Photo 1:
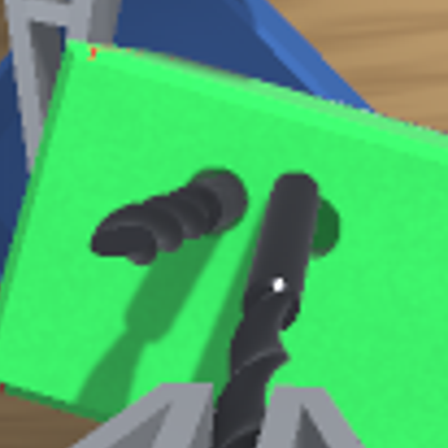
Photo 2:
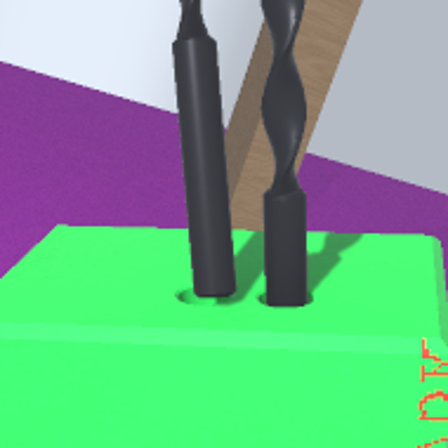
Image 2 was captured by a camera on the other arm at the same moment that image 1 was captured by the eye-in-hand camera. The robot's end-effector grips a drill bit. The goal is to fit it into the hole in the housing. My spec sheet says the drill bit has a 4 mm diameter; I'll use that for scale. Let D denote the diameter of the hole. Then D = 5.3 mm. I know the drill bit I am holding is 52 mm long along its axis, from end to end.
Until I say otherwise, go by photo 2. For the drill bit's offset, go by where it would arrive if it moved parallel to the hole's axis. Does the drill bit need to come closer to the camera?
No.
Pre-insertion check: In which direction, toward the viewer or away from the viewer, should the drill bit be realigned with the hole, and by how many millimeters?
Away from the viewer, 2.9 mm
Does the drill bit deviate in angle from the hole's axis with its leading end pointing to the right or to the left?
right
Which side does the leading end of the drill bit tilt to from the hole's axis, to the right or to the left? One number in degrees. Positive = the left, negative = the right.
-2.1
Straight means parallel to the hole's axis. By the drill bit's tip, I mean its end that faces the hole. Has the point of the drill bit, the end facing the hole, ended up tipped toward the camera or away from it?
Toward the camera
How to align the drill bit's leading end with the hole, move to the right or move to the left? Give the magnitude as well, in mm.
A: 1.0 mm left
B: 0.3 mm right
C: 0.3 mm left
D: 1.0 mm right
A
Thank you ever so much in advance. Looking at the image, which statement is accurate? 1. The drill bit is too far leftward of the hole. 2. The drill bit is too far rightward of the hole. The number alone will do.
2
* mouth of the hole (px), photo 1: (306, 229)
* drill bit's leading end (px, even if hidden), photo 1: (296, 192)
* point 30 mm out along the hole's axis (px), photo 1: (264, 264)
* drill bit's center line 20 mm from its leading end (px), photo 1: (274, 290)
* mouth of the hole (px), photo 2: (205, 293)
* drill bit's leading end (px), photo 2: (215, 296)
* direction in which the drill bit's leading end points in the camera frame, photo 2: [0.07, 0.99, 0.15]
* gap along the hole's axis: 0.9 mm
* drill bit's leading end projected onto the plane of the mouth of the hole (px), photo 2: (216, 305)
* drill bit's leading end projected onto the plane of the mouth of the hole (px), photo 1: (297, 192)
